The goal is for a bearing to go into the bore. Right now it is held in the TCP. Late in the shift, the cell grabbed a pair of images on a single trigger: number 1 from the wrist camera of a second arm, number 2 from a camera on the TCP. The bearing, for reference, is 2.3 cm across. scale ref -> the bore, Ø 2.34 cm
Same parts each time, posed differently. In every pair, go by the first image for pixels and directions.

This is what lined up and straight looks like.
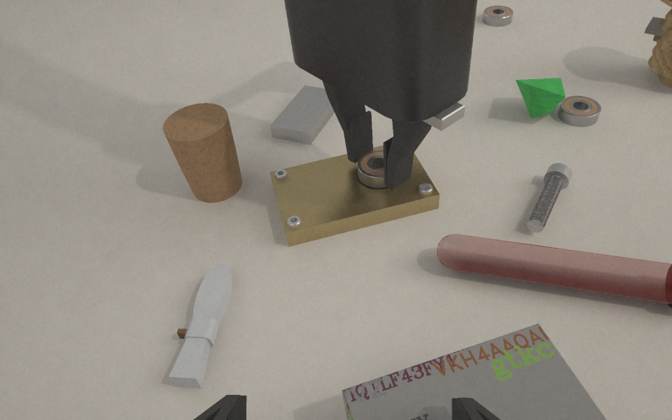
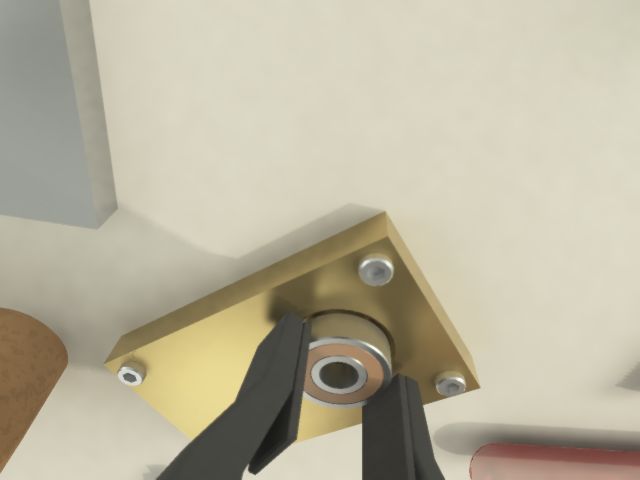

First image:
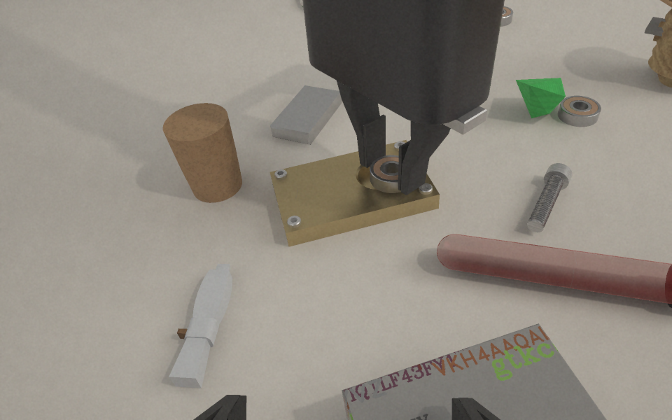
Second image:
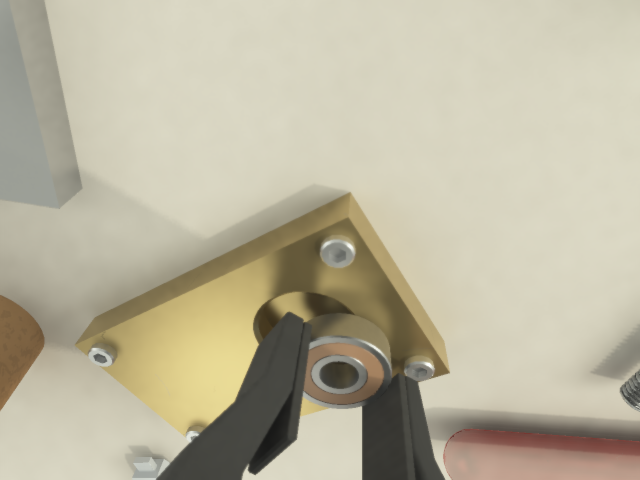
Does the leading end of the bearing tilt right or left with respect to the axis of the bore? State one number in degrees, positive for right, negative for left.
-2
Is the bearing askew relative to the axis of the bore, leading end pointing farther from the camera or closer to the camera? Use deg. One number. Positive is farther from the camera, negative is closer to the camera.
-2
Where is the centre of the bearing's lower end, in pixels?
[391, 178]
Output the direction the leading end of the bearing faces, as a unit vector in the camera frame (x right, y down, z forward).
[0.05, 0.73, 0.68]
